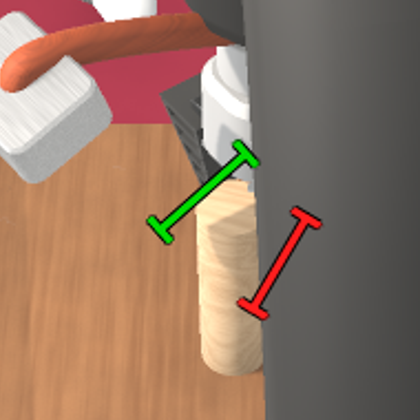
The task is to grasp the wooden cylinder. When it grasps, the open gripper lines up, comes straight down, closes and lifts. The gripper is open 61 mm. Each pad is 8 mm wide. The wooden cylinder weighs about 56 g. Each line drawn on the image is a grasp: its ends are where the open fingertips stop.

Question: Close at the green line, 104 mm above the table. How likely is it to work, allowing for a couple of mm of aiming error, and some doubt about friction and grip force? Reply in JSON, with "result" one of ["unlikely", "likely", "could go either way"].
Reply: {"result": "unlikely"}
